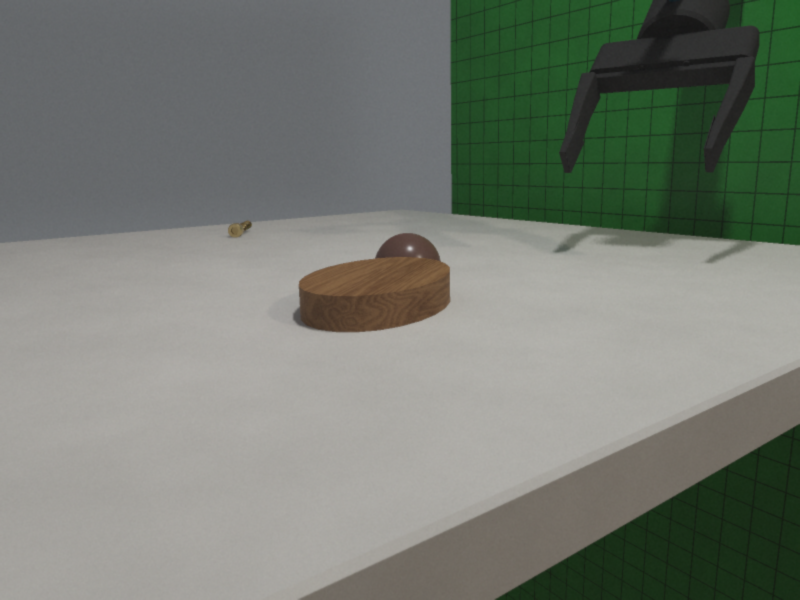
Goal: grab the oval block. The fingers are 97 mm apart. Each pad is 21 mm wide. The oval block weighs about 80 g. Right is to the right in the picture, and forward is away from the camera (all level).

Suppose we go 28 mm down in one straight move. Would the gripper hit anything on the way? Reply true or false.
false
